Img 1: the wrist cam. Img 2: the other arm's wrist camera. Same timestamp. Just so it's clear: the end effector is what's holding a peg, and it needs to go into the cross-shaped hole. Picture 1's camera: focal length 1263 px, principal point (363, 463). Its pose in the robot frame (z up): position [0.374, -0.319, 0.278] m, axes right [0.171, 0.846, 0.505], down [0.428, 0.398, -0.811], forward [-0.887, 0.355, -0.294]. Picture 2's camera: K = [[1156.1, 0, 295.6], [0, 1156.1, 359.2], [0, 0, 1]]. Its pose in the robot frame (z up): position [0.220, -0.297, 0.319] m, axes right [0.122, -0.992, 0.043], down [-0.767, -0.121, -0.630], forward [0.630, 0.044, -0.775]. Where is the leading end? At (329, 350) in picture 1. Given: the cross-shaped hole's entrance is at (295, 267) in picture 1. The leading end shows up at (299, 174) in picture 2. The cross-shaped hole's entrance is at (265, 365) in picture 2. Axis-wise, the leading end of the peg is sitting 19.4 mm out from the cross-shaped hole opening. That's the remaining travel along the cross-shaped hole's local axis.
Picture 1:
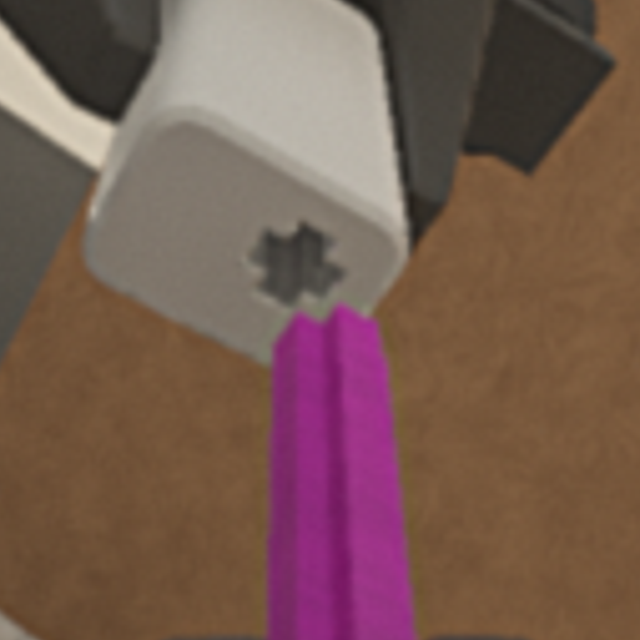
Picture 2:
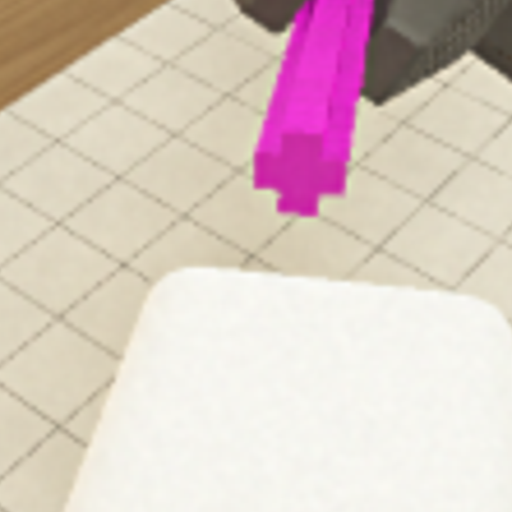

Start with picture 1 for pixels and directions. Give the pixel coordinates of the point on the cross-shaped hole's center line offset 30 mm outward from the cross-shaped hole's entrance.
(295, 488)

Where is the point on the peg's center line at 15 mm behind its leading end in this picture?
(335, 481)

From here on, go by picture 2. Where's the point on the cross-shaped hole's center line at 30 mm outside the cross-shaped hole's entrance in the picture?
(308, 168)

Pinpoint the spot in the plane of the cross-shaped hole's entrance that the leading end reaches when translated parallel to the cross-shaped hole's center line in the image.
(269, 308)

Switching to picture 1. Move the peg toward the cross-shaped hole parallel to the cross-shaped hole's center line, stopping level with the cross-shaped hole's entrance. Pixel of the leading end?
(324, 224)

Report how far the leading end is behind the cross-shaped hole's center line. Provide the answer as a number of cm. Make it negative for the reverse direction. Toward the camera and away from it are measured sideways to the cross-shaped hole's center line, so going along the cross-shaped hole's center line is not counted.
-0.41

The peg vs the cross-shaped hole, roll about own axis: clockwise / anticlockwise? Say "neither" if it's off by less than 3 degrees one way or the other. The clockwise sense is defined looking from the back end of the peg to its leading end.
neither

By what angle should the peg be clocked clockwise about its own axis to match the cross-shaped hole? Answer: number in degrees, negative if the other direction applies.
0

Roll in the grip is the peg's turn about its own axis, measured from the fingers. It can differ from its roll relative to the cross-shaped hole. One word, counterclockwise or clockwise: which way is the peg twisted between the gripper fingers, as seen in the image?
clockwise

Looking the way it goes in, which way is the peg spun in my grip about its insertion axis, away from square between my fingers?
Clockwise

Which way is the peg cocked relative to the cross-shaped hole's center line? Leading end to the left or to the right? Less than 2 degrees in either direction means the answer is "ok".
ok

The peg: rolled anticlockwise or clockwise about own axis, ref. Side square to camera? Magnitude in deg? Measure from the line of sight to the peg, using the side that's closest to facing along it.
34 degrees clockwise

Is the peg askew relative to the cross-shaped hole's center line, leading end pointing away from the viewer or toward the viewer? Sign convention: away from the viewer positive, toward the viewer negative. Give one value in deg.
0
